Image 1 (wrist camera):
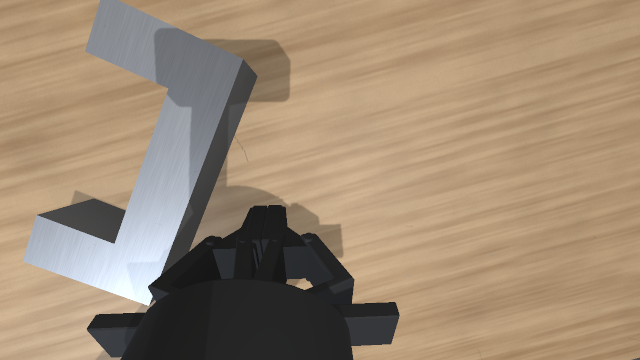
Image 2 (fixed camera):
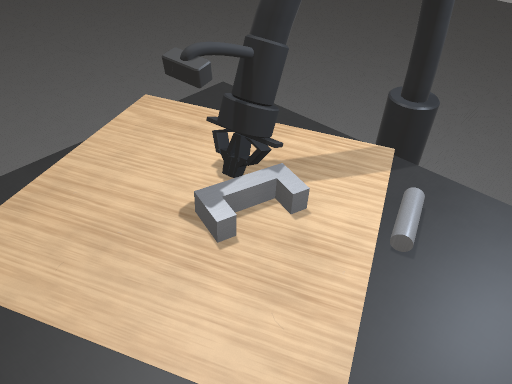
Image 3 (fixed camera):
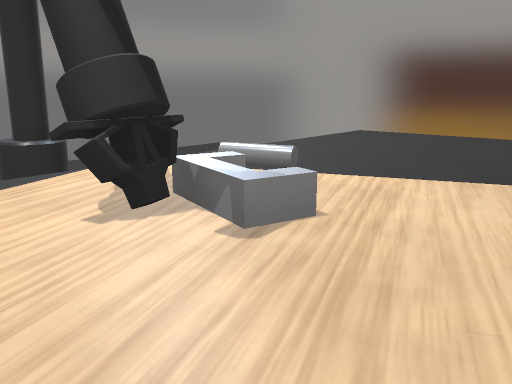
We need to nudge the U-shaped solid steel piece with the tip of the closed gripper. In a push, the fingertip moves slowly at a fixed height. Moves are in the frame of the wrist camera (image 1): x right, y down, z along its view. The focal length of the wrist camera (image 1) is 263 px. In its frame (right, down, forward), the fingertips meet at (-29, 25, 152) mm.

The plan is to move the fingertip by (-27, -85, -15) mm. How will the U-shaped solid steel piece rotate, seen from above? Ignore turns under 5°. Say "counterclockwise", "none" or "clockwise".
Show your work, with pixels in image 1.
The push goes from (270, 222) to (213, 64).
In image 1, it goes mostly up.
The center of mass is at (163, 166). Projected to the push's height, it's at (172, 164).
The push's line passes right of the center of mass.
Pushing up, right of the center of mass, turns it counterclockwise.
Answer: counterclockwise
